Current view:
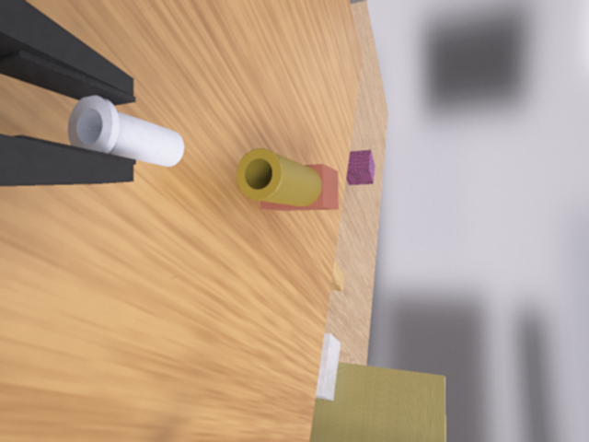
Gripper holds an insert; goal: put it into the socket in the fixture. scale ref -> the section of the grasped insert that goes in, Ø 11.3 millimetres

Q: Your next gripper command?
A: It's lined up and straight, so guide it straight in.
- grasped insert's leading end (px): (169, 148)
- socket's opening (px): (258, 174)
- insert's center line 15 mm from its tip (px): (132, 138)
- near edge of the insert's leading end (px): (183, 152)
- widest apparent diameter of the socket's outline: 31 px
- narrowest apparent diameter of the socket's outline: 27 px
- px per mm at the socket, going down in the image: 2.2
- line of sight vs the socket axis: 28.8°
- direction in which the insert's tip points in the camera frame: [0.38, 0.01, 0.93]
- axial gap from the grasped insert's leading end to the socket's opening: 61.4 mm
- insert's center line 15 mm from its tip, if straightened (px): (132, 138)
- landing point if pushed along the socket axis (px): (259, 173)
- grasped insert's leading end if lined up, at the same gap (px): (167, 148)
